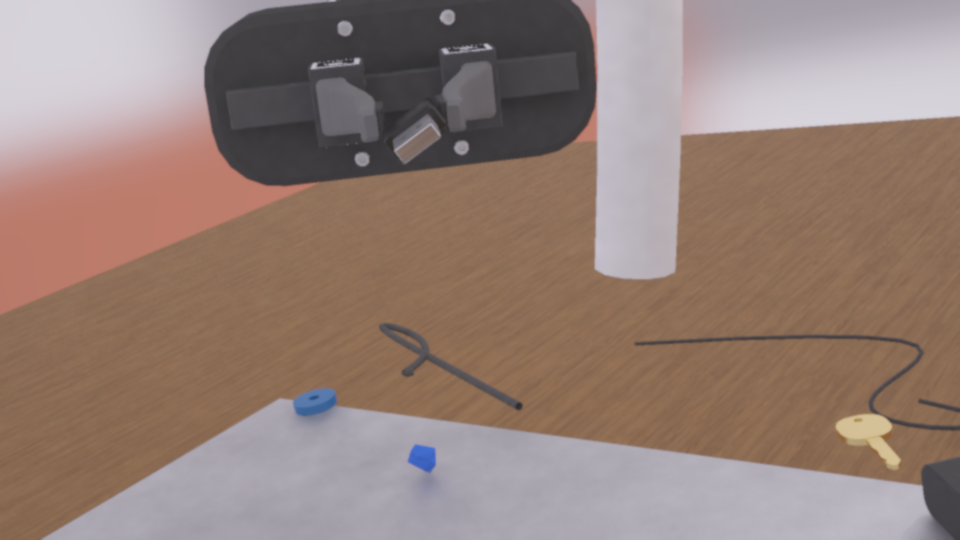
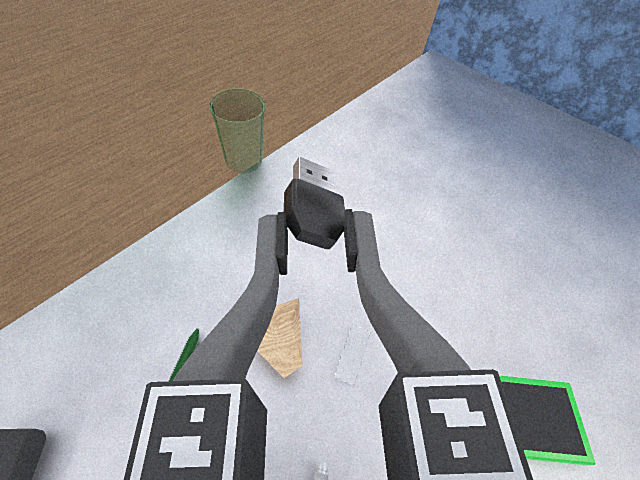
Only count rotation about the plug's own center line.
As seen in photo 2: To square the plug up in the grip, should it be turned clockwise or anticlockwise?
Anticlockwise
